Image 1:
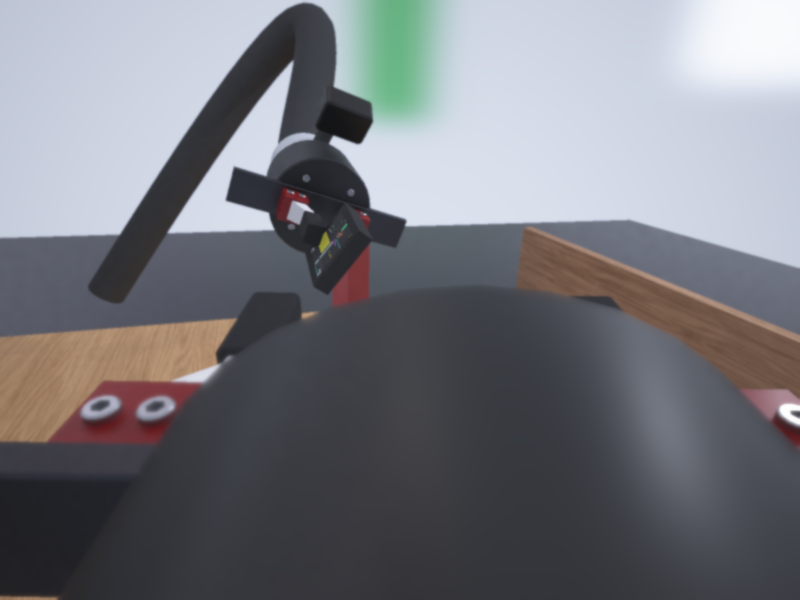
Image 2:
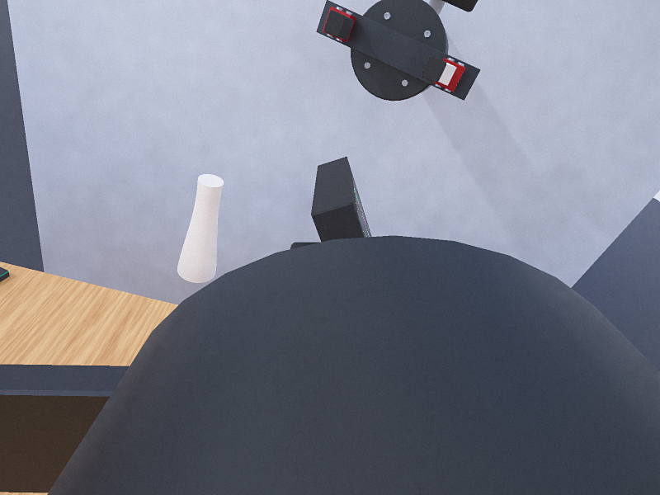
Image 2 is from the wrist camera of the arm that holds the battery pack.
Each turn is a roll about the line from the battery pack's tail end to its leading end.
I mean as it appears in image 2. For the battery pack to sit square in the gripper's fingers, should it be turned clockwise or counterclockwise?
clockwise
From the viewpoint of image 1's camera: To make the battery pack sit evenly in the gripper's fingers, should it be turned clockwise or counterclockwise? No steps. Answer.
counterclockwise
